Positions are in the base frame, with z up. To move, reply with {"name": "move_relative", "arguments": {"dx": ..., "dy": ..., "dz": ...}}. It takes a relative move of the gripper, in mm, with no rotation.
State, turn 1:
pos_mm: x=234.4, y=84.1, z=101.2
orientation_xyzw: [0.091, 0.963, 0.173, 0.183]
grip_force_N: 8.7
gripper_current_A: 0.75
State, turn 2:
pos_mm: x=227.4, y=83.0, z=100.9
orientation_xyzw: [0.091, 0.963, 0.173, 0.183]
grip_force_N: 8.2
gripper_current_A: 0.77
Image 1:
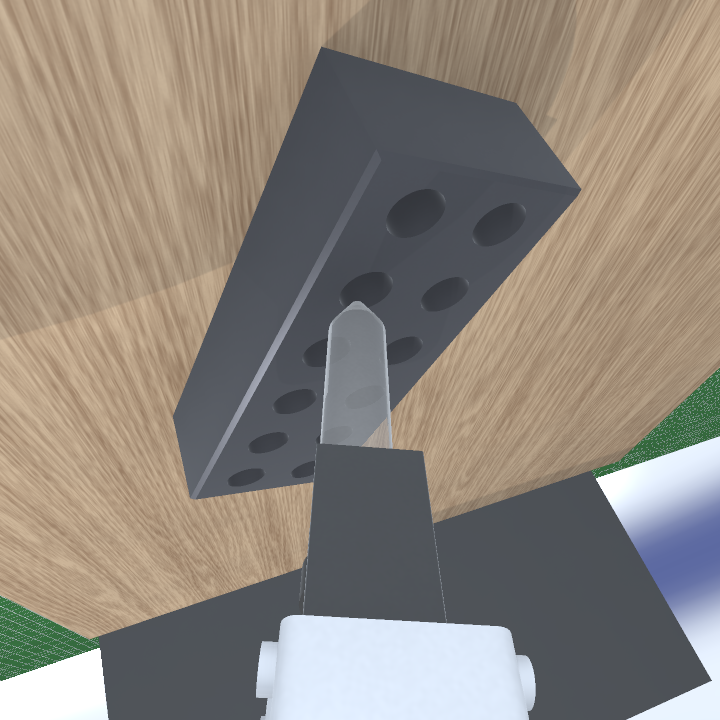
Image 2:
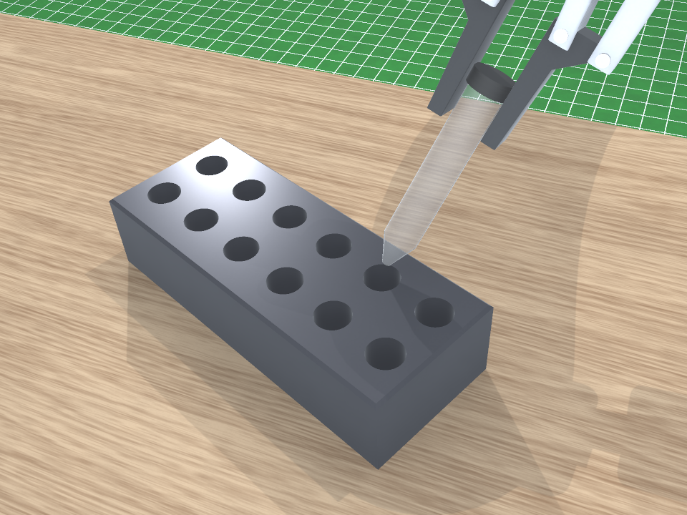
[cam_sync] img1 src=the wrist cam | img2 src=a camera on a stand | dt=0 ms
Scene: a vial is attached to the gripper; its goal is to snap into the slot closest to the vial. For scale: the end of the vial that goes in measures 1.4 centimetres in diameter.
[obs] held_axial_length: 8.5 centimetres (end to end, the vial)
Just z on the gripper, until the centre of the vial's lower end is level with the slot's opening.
{"name": "move_relative", "arguments": {"dx": 0.0, "dy": 0.0, "dz": -4.3}}

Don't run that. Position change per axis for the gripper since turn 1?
x=-7.0, y=-1.1, z=-0.3
